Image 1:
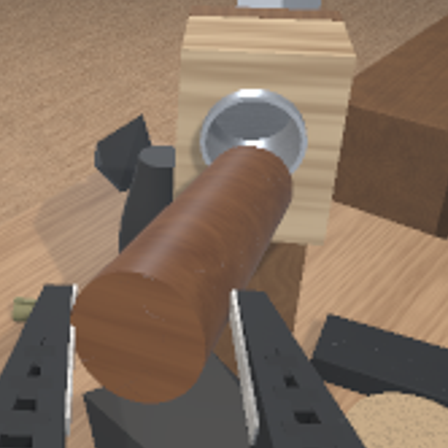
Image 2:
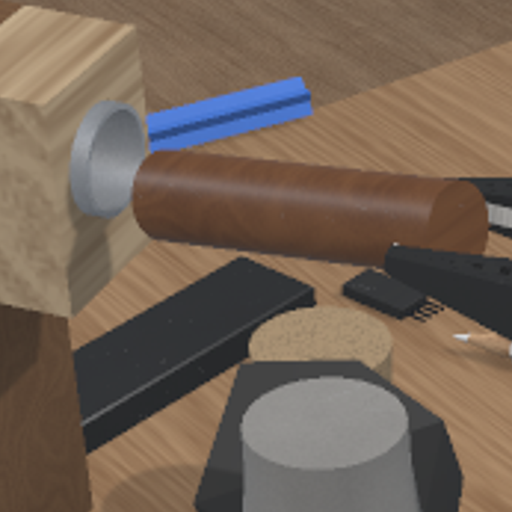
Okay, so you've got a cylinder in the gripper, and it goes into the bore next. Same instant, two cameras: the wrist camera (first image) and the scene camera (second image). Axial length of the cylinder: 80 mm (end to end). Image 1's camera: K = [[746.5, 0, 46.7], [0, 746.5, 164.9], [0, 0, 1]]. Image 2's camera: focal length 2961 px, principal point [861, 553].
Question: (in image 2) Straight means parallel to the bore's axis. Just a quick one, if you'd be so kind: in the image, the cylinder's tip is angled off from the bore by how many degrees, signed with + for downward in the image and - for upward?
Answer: +3.6°

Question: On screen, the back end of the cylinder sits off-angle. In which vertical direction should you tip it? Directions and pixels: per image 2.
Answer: Down

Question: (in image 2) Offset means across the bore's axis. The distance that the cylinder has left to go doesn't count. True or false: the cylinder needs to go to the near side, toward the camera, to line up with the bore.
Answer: True

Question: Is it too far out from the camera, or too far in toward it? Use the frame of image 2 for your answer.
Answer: Too far out from the camera, 2.8 mm.

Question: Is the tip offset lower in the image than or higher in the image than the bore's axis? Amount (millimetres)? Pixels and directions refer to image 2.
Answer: 5.1 mm lower

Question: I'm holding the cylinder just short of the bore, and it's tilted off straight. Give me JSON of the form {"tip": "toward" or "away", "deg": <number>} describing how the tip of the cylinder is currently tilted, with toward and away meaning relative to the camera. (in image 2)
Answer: {"tip": "away", "deg": 17.2}

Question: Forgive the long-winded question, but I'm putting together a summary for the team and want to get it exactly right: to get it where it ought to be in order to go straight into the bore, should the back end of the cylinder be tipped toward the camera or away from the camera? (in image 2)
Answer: Away
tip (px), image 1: [249, 186]
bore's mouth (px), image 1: [252, 143]
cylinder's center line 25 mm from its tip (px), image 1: [224, 219]
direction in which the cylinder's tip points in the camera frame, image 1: [0.43, -0.24, 0.87]
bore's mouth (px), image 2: [116, 161]
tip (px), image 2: [164, 195]
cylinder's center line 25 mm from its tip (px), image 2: [252, 205]
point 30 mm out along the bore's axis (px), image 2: [244, 186]
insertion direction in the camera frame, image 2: [-0.95, -0.21, 0.21]
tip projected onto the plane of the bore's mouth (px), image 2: [118, 185]
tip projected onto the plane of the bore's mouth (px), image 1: [248, 164]

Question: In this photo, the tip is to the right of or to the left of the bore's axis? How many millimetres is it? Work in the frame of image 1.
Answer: 1.0 mm left

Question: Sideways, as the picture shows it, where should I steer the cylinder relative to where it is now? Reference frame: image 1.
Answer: Further right
